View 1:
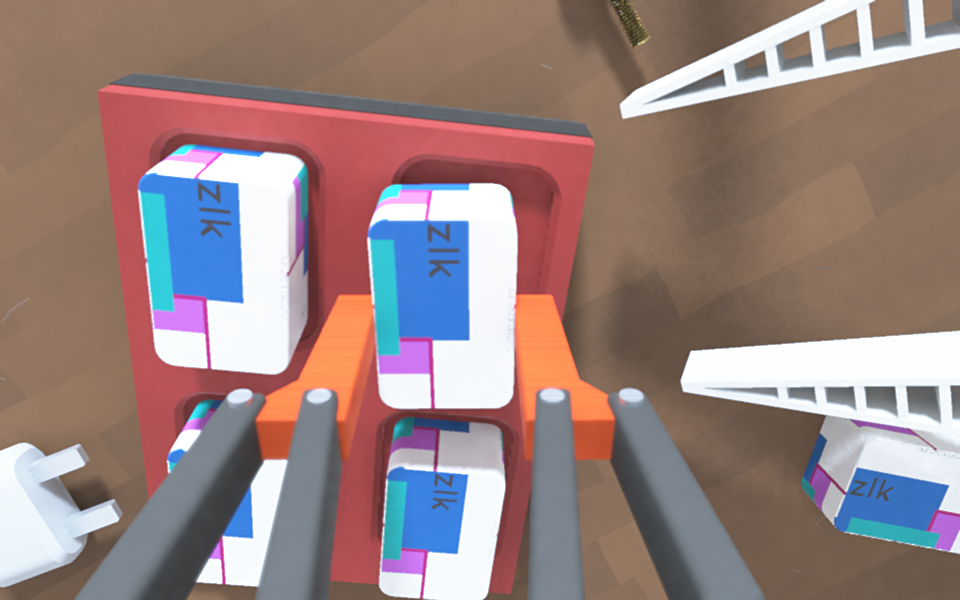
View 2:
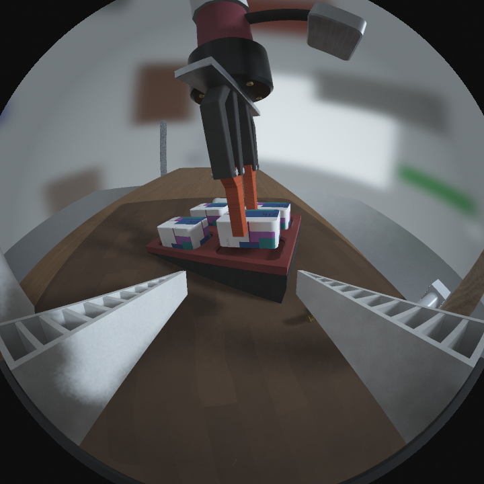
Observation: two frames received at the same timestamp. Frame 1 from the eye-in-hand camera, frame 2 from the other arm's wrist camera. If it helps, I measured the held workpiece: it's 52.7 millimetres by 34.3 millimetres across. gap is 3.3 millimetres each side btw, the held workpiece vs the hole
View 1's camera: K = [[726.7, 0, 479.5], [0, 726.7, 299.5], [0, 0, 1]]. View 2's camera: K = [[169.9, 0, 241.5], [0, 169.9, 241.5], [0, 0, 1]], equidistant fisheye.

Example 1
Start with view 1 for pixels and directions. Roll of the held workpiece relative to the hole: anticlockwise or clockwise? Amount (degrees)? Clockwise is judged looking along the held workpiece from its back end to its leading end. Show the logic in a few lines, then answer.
Across its leading end, its midline runs from (384, 277) to (510, 277)
Matched to the hole, that would run from (384, 271) to (510, 283)
So it's rolled about 6° anticlockwise
Final answer: Anticlockwise, 6 degrees
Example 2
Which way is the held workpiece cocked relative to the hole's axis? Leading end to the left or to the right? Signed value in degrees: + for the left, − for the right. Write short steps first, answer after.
Leading end at (447, 277)
20 mm back along its center line: (445, 312)
If it were straight, that would be at (445, 312)
The difference has a component of 0.0 px to the right
At about 4.04 px/mm, that's 0.0 / 4.04 = 0.0 mm
Its back end leans asin(0.0 / 20) = 0° that way
Final answer: 0
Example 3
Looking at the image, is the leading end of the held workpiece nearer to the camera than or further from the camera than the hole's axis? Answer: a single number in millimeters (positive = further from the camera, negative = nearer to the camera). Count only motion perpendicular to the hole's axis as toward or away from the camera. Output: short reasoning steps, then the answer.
View 1: leading end at (447, 277), hole at (467, 270)
View 2: leading end at (251, 239), hole at (250, 244)
Let g be the gap along the axis, d the offset away from view 1's camera, and s the offset to the right in view 1
s ≈ -5.4 mm
In view 1 it looks 1.9 mm out along the axis: 0.42 g + 0.91 d + 0.03 s = 1.9
In view 2 it looks 5.0 mm out along the axis: 0.89 g + 0.15 d - 0.43 s = 5.0
Solving: g = 2.8 mm, d = 1.0 mm
Final answer: 1.0
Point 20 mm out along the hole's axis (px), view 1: (467, 304)
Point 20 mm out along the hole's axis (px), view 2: (248, 224)
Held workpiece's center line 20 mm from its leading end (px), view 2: (249, 219)
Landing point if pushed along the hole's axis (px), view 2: (251, 241)
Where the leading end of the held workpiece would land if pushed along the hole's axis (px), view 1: (448, 272)
